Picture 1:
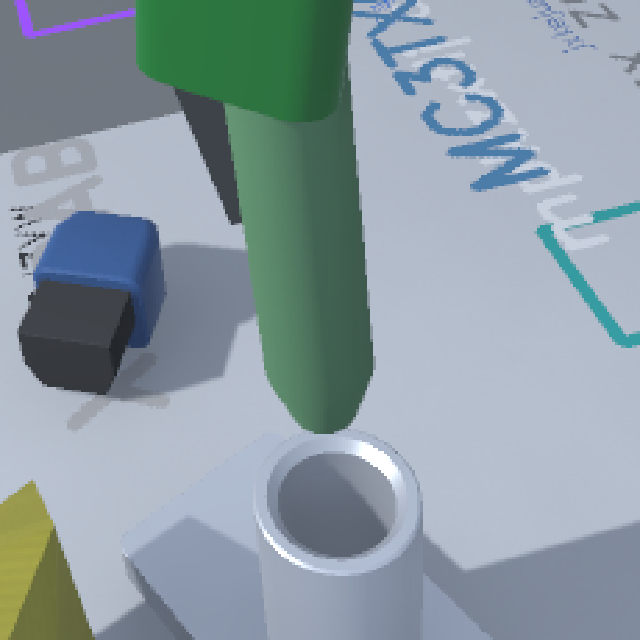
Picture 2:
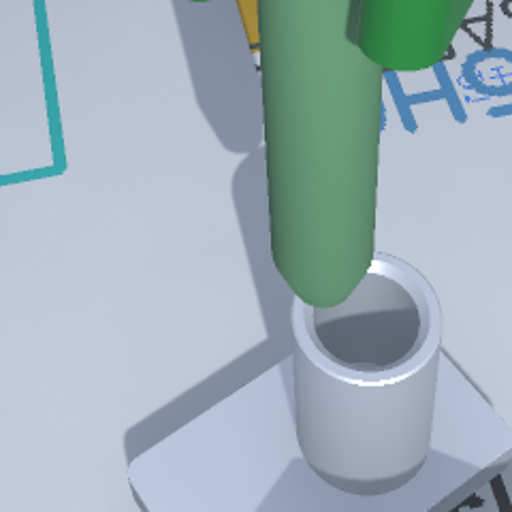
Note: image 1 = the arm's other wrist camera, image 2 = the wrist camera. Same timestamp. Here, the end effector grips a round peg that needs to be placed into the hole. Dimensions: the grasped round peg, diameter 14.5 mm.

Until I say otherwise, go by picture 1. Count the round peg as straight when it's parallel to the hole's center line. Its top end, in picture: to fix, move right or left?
right
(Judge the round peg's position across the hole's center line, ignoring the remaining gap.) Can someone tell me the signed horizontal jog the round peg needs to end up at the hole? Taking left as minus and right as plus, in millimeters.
+1.0 mm
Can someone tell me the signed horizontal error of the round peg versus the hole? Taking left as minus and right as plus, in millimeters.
-1.0 mm
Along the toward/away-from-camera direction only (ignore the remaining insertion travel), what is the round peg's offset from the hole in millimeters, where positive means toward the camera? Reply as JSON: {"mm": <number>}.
{"mm": -6.5}
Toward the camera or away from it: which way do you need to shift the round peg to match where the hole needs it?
Toward
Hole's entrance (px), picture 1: (336, 495)
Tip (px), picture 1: (323, 405)
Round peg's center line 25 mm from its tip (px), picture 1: (308, 276)
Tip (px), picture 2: (322, 279)
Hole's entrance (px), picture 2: (366, 313)
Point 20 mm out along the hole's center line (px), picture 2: (368, 239)
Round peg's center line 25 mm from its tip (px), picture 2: (322, 183)
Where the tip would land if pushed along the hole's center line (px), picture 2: (323, 316)
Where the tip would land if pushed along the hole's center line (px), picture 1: (326, 454)
